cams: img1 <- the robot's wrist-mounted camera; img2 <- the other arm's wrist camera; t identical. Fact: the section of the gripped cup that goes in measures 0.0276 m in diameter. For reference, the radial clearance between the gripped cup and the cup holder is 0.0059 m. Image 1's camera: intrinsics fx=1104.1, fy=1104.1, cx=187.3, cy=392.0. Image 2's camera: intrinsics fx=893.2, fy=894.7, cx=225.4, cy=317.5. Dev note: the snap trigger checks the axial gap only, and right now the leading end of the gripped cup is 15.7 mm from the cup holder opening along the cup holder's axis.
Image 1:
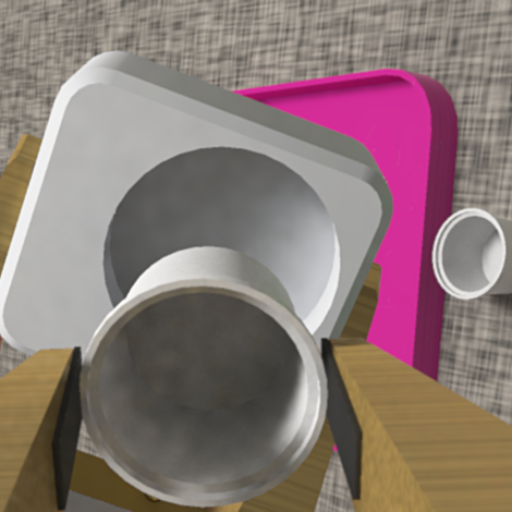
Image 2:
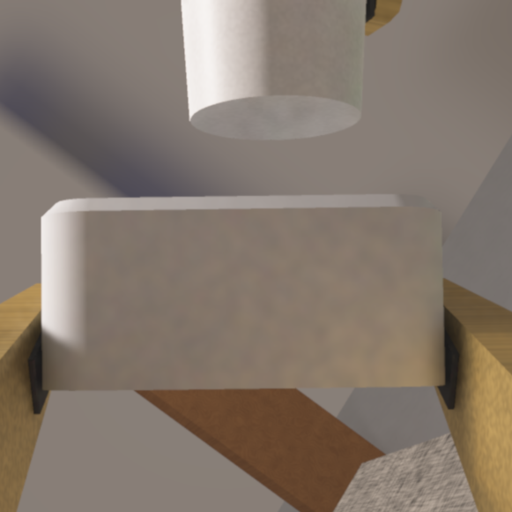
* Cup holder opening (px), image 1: (220, 265)
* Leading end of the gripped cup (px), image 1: (208, 332)
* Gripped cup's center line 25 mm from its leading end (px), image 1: (202, 396)
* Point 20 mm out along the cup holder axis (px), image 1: (218, 304)
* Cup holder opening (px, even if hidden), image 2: (270, 222)
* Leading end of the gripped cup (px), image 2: (275, 119)
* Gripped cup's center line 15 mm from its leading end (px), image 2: (273, 28)
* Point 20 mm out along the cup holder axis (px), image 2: (269, 104)
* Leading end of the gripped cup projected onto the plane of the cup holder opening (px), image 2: (276, 216)
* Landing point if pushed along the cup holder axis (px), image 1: (211, 300)

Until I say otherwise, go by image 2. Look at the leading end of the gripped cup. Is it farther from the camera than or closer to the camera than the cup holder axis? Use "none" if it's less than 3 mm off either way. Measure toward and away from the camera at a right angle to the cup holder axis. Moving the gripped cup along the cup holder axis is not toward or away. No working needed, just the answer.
Closer

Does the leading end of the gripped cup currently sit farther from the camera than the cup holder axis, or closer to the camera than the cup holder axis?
Closer

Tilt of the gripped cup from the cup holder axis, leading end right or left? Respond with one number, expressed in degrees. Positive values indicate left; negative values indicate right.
0

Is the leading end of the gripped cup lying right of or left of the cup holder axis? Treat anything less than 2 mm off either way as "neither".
neither

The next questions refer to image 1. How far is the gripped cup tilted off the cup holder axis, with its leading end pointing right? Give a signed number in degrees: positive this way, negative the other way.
0
